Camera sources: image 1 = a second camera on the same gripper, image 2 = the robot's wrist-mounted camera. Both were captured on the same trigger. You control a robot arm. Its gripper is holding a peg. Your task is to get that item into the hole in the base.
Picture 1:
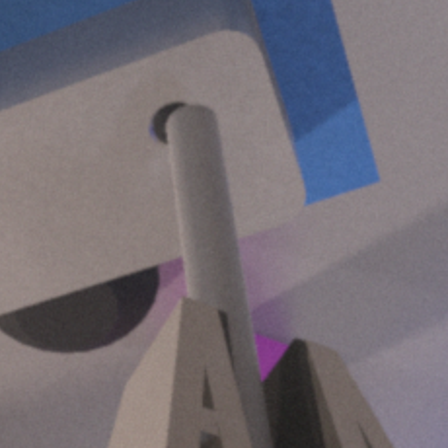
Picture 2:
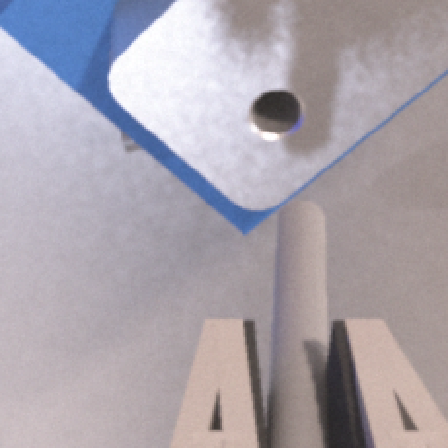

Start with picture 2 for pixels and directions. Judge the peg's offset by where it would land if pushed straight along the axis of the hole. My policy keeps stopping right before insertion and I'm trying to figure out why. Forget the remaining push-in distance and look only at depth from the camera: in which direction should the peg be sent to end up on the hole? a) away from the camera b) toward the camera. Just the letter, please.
b

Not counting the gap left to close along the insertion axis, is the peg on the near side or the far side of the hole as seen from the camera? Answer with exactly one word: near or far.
far

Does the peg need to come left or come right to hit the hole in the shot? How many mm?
Left, 1.0 mm

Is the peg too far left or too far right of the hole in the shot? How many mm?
Right, 1.0 mm

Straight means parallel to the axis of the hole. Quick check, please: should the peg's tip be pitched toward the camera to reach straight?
Yes

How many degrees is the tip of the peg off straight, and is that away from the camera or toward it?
9°, away from the camera

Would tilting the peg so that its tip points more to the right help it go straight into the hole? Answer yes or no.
no

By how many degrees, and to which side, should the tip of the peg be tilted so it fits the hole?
5° to the left
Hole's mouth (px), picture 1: (177, 126)
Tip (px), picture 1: (192, 124)
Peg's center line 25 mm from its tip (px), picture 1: (216, 286)
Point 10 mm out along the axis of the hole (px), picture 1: (181, 170)
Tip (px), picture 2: (301, 222)
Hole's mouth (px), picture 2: (276, 114)
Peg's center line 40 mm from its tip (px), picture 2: (297, 413)
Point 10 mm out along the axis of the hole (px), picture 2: (282, 157)
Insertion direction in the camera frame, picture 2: [0.00, -0.71, 0.71]
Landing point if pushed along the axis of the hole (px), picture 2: (292, 165)
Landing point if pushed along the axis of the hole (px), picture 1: (185, 70)
